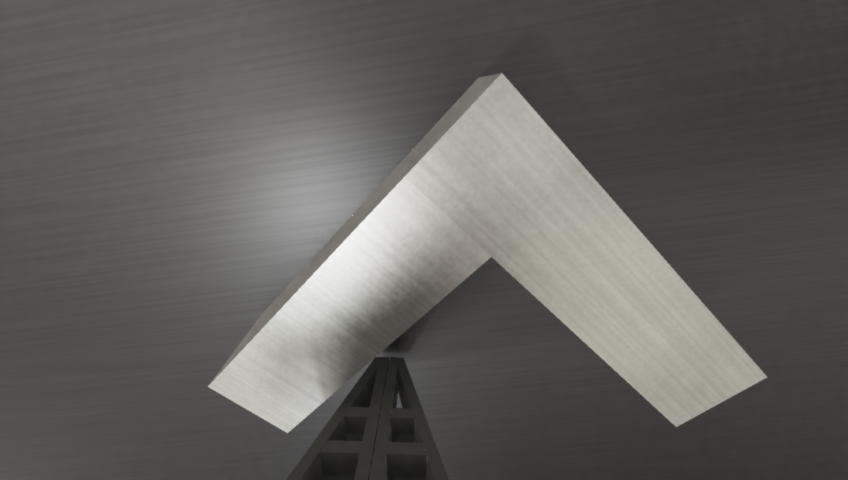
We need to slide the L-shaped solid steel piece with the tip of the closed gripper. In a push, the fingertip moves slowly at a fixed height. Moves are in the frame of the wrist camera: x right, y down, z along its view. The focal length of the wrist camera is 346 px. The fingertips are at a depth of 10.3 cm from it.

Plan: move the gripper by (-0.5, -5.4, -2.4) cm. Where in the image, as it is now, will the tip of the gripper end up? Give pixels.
(356, 172)

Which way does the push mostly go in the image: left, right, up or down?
up

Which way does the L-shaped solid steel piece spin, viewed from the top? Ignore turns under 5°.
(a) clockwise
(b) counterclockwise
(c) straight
a
